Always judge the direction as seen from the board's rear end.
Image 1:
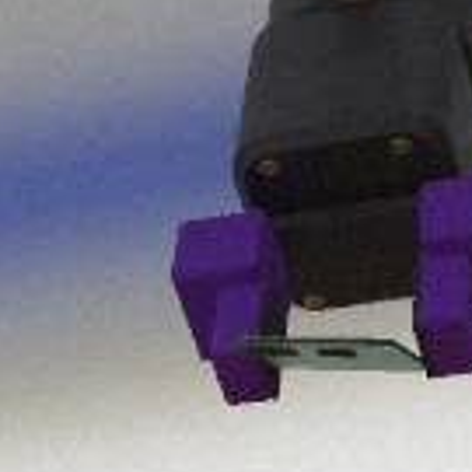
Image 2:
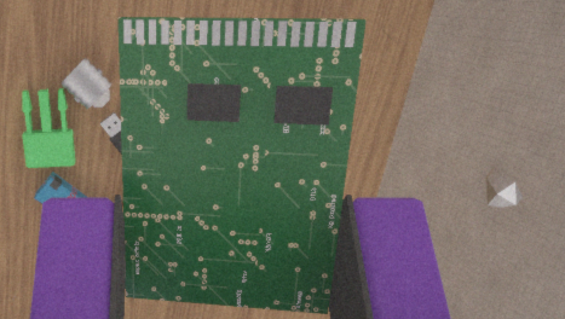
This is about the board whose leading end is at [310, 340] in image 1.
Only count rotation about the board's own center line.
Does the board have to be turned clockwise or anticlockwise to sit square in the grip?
clockwise
